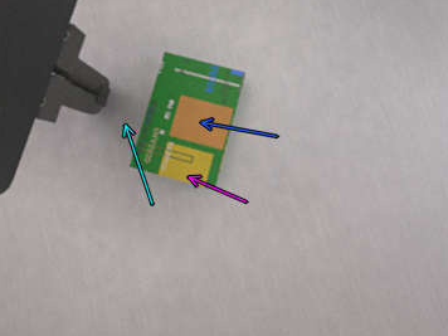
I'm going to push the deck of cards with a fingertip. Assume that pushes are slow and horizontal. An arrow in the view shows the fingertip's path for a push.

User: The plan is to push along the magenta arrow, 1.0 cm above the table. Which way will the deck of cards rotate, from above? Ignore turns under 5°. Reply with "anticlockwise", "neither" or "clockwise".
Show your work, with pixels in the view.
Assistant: The push goes from (246, 201) to (189, 177).
In the view, it goes mostly left.
The center of mass is at (189, 120).
The push's line passes below the center of mass.
Pushing left, below the center of mass, turns it clockwise.
Answer: clockwise
